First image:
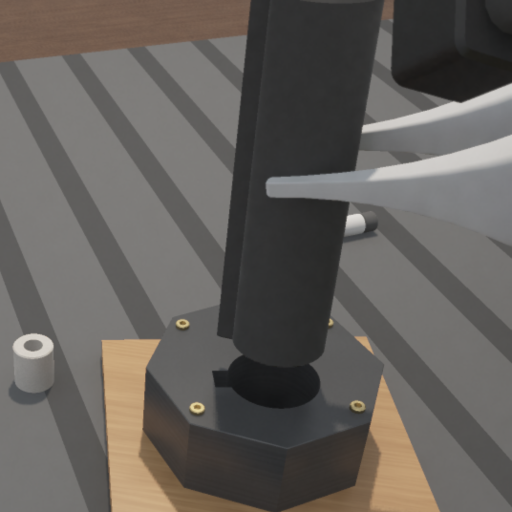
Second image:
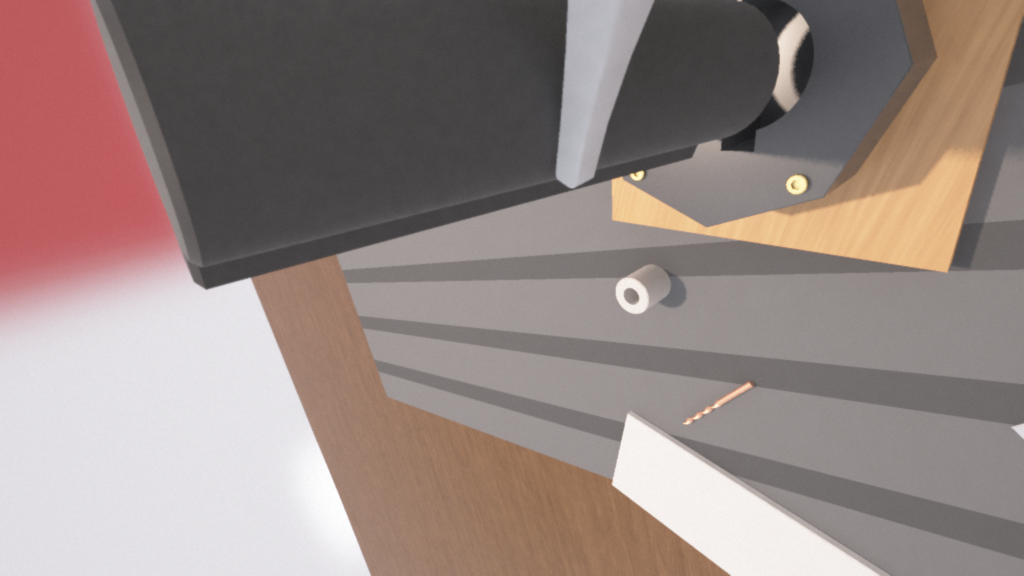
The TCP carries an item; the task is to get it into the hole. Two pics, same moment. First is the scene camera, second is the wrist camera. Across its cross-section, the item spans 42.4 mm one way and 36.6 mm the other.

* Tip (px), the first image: (277, 344)
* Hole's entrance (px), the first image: (273, 378)
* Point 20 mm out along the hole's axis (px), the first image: (279, 339)
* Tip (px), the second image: (716, 73)
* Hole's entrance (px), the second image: (744, 68)
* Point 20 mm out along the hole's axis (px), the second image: (715, 73)
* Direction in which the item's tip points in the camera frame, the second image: [0.78, -0.30, 0.55]
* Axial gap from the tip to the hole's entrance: 17 mm
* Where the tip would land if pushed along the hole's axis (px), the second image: (740, 69)
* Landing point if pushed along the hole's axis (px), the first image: (272, 376)
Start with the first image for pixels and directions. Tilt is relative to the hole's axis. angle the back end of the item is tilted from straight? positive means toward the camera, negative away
-6°
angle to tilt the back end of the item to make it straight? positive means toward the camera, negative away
+6°
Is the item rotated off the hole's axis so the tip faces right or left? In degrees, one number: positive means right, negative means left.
+1
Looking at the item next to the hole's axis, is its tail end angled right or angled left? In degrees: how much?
Left, 1 degree
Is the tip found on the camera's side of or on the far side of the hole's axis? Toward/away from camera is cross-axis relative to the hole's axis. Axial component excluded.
Far side
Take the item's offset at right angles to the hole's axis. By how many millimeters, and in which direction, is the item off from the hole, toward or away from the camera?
1 mm away from the camera
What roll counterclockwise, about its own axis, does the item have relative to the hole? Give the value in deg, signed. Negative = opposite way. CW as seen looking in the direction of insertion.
-24
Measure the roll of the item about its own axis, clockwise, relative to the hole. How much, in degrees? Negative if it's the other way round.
+24
